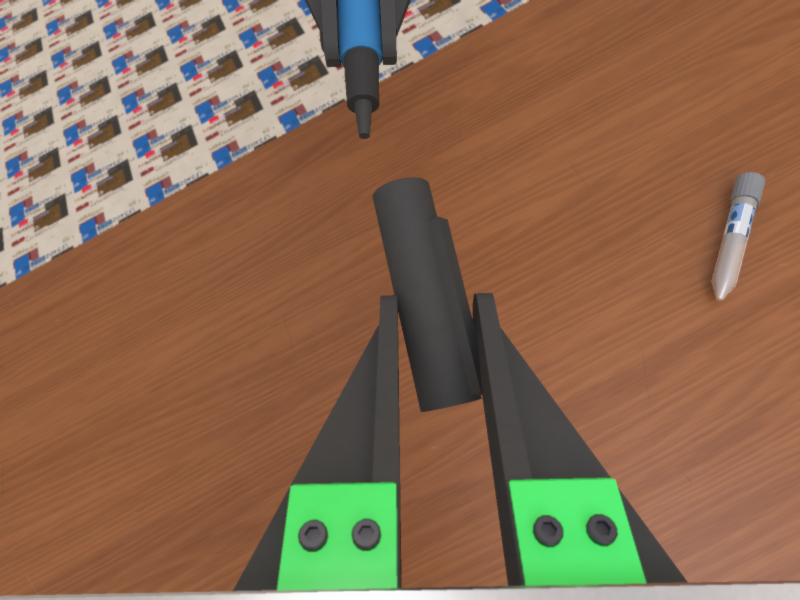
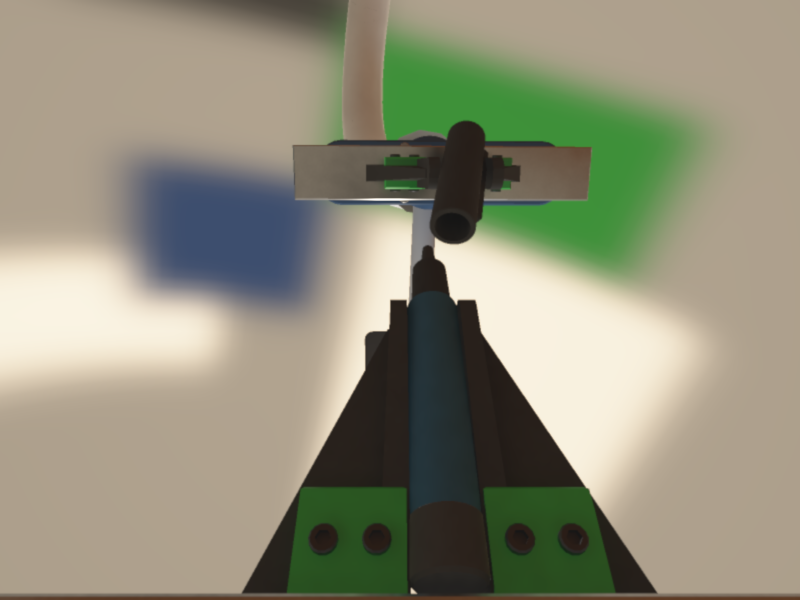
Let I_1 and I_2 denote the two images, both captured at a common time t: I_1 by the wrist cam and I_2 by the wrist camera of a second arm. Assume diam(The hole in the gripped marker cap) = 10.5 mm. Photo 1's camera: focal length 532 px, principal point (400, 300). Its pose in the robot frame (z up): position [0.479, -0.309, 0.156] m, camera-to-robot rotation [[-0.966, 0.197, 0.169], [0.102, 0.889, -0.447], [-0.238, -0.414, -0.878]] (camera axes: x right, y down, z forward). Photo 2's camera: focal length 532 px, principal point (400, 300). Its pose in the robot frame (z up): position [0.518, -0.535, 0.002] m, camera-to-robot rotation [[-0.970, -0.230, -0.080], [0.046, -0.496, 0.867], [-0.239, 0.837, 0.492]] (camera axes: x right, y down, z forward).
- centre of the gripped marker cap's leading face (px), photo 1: (400, 189)
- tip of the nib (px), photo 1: (364, 136)
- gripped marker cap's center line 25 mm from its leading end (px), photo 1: (424, 291)
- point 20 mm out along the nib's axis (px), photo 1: (367, 208)
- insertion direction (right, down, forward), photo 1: [-0.06, -0.96, 0.26]
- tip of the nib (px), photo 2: (427, 249)
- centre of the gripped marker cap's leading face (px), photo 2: (452, 227)
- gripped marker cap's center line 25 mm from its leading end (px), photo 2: (459, 179)
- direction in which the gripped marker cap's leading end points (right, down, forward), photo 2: [-0.16, 0.72, -0.68]
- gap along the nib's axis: 17.9 mm
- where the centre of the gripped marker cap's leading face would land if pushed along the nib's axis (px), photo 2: (457, 264)
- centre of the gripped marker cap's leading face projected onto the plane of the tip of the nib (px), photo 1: (396, 123)

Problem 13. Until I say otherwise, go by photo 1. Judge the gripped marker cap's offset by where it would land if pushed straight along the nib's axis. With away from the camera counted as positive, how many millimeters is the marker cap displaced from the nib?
-5.0 mm

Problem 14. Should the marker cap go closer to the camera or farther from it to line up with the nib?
Farther

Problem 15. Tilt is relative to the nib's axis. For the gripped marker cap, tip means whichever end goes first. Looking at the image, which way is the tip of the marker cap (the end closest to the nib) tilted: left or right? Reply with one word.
left

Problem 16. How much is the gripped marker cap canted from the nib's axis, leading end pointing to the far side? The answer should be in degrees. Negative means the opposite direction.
-5

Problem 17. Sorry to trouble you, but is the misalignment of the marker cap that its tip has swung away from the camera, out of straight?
No
